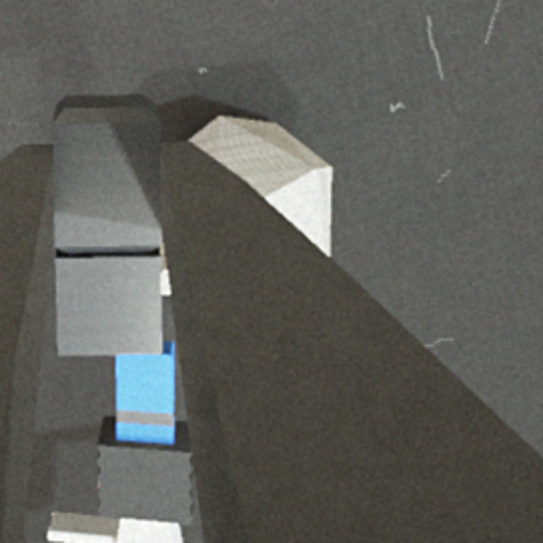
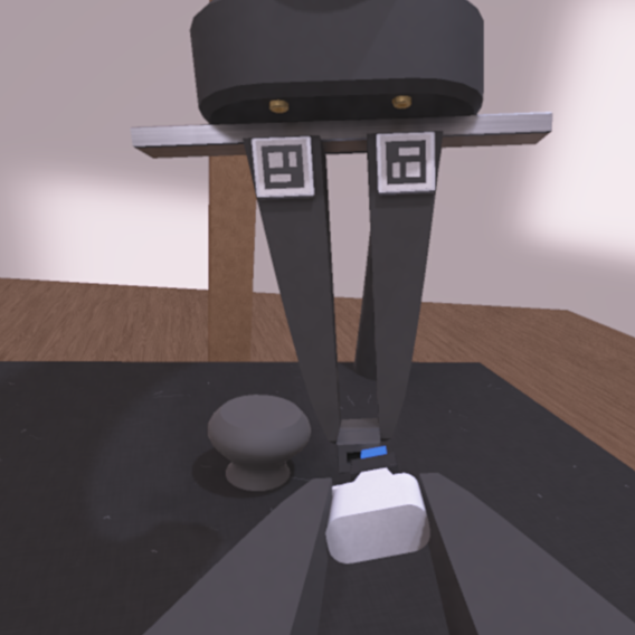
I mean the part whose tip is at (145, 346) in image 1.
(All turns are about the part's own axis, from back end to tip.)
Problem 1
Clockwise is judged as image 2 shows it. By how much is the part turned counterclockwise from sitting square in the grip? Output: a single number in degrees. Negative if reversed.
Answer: +8

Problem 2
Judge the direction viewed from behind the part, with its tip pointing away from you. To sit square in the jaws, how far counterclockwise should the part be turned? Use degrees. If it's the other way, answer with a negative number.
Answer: -8

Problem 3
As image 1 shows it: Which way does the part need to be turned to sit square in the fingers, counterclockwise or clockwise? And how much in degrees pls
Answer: 8 degrees counterclockwise
